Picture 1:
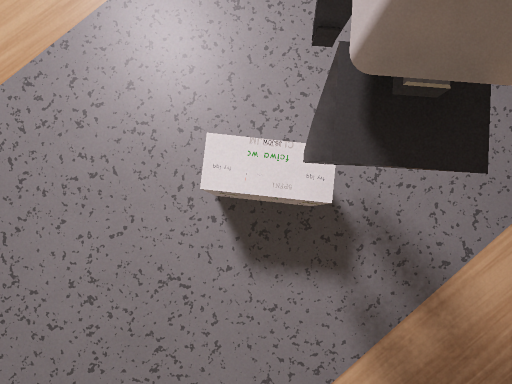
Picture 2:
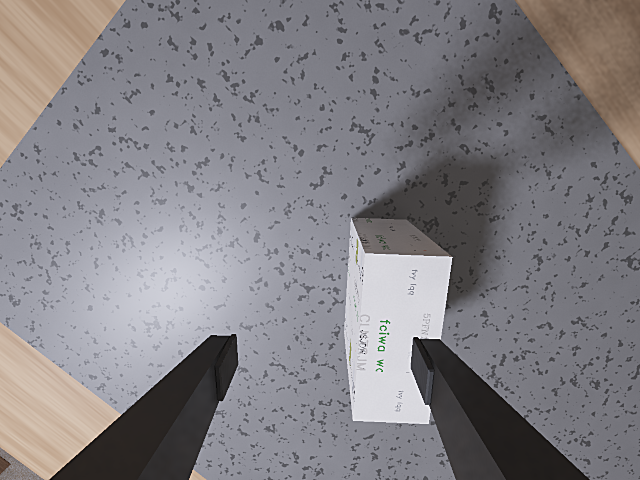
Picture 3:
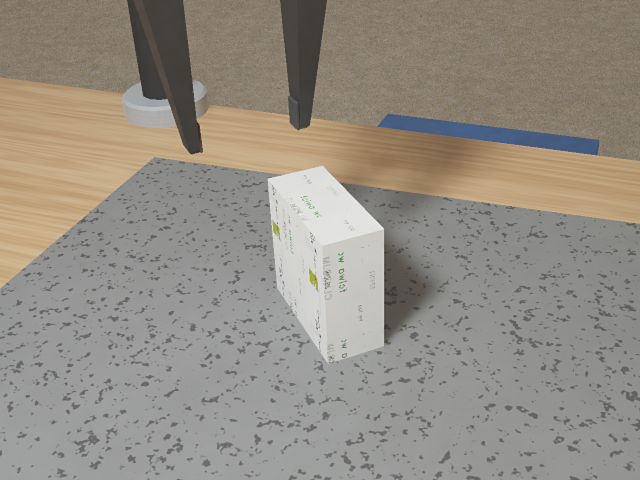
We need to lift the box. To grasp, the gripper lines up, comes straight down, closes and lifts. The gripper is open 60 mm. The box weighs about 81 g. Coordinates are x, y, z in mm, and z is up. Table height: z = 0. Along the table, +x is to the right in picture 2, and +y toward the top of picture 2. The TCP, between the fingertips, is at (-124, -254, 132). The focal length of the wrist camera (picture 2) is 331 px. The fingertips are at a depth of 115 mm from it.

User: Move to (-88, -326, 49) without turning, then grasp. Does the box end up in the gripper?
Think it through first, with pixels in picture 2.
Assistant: Open fingertips: (335, 375) and (429, 377)
Their height above the table: 49 mm
Way in: clear.
The fingers overlap it by 40 mm from their tips.
Width at the pads: 38 mm
Once gripped, the pads press on it head-on.
Weight: about 81 g
Center of mass: (383, 304), 45 mm horizontally from the middle of where it's gripped
The pads can hold that.
Answer: Yes.

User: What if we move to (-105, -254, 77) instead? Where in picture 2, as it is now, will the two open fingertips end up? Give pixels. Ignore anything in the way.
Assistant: (303, 288) and (422, 289)
